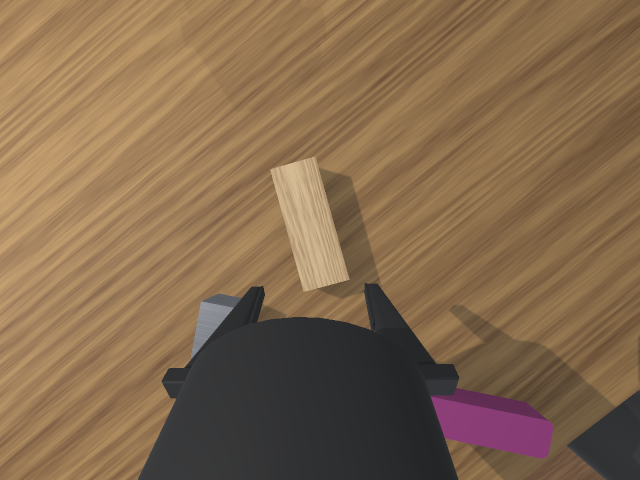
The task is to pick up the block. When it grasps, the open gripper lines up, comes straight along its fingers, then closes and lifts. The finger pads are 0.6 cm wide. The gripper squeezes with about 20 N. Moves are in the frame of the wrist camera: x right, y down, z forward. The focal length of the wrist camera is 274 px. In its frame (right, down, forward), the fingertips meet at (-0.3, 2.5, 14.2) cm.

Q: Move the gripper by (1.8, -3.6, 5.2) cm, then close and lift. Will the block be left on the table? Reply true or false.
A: true

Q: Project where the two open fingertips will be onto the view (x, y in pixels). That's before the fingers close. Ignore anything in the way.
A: (304, 226) and (378, 224)

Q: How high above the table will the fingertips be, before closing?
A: 2.3 cm
